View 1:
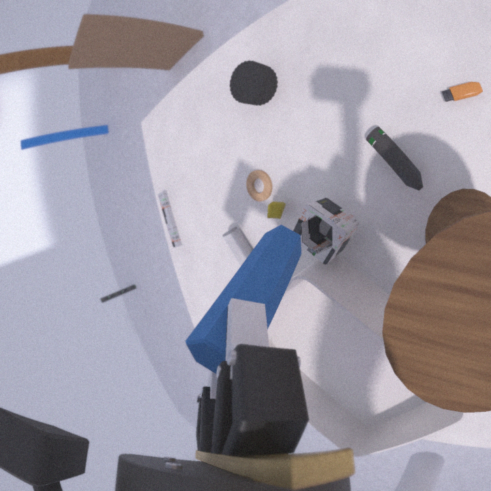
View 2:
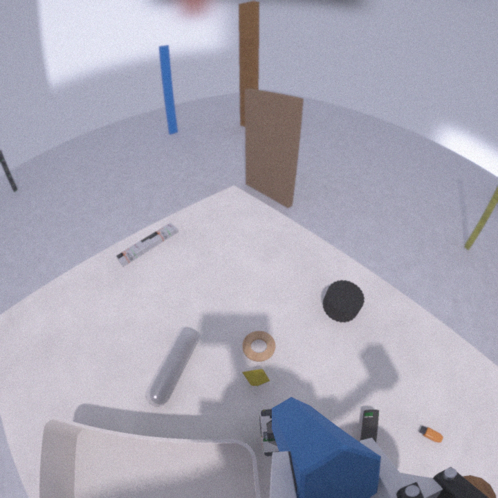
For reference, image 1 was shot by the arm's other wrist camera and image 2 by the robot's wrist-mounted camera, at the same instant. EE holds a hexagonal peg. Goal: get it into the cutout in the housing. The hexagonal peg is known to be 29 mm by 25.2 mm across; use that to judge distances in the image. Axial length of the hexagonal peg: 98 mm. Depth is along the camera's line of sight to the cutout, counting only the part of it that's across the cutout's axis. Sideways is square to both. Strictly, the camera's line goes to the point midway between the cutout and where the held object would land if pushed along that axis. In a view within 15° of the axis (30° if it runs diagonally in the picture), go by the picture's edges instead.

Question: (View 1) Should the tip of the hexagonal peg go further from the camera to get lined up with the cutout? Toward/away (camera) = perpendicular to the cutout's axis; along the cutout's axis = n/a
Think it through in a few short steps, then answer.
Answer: Tip at [283, 242], cutout at [316, 234]
Gap along the axis ≈ 35.5 mm
Pushed straight in, it lands at [309, 229]
Its miss has a component of 3.9 px further from the camera
Scale that way ≈ 1.04 px/mm
Offset = 3.9 / 1.04 = 3.8 mm
So: no
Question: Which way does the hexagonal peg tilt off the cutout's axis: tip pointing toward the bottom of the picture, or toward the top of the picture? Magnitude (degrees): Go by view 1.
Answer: 19 deg up
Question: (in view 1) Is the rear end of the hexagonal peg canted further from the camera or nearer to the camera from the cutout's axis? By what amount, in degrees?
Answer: 9 deg nearer
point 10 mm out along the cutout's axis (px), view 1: [310, 238]
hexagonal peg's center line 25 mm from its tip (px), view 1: [272, 263]
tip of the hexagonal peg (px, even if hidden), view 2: [291, 416]
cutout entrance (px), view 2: [285, 430]
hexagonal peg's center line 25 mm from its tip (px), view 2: [298, 426]
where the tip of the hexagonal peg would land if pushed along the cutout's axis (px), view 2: [284, 421]
